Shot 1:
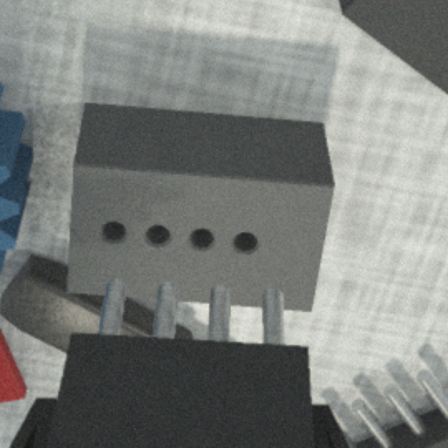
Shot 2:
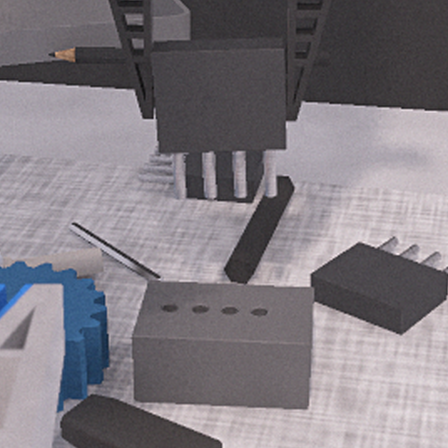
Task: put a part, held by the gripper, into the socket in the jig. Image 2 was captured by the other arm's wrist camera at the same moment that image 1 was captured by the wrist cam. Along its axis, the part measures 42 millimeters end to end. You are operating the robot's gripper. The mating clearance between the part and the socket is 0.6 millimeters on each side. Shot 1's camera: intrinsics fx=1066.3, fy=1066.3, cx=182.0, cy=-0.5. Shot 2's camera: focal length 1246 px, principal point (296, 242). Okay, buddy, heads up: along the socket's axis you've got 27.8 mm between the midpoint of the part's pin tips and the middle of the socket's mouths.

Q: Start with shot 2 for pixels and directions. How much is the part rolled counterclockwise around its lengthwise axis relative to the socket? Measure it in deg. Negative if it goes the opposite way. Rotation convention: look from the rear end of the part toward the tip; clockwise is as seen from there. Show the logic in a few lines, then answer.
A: Across its tip, its midline runs from (175, 197) to (275, 194)
Matched to the socket, that would run from (175, 195) to (275, 195)
So it's rolled about 4° counterclockwise
Final answer: 4
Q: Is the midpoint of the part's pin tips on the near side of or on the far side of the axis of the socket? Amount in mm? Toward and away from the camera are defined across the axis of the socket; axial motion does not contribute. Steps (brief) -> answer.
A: Shot 2: tip at (225, 195), socket at (214, 308)
Shot 1: tip at (194, 291), socket at (179, 237)
Let g be the gap along the axis, d the offset away from shot 2's camera, and s the offset to the right in shot 2
s ≈ 3.0 mm
In shot 2 it looks 29.9 mm out along the axis: 0.86 g + 0.51 d = 29.9
In shot 1 it looks 7.9 mm out along the axis: 0.62 g - 0.78 d - 0.03 s = 7.9
Solving: g = 27.8 mm, d = 11.8 mm
Final answer: far side, 11.8 mm
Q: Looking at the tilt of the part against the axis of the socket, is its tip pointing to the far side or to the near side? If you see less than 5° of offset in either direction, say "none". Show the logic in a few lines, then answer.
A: If it were straight, the part would be seen about 64° from end-on
It's seen about 64° from end-on
Its rear end leans 64 - 64 = 0°
Final answer: none
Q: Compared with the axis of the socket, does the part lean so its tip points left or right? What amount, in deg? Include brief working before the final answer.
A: Tip at (225, 195)
30 mm back along its center line: (220, 89)
If it were straight, that would be at (225, 89)
The difference has a component of 5.3 px left
At about 3.93 px/mm, that's 5.3 / 3.93 = 1.3 mm
Its rear end leans asin(1.3 / 30) = 2° that way, so its tip points right
Final answer: right, 2°
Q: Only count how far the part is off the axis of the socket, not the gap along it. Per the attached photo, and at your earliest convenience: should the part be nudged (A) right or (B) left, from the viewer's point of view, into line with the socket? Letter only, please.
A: B
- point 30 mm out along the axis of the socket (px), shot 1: (175, 360)
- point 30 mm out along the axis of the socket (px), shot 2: (214, 207)
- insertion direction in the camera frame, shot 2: [-0.03, 0.88, 0.47]
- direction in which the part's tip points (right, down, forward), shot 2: [0.02, 0.88, 0.47]
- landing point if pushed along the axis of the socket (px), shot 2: (225, 286)
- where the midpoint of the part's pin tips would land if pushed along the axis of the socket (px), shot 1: (195, 184)
